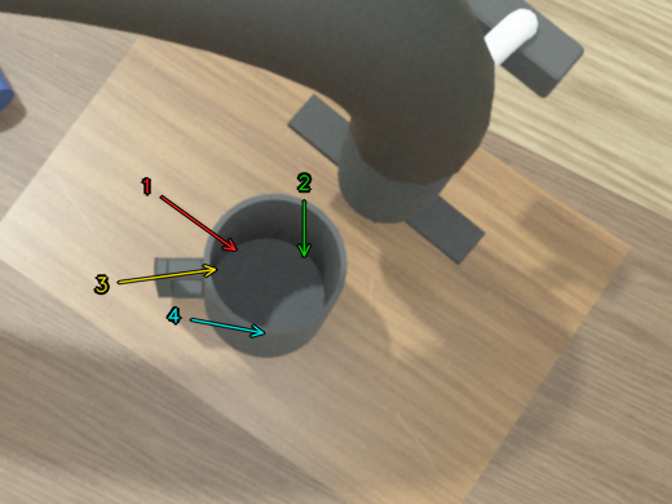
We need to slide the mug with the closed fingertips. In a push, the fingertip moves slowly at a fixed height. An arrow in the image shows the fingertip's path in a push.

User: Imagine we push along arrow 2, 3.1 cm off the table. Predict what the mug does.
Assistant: It slides, and turns clockwise by about 15° (seen from above).
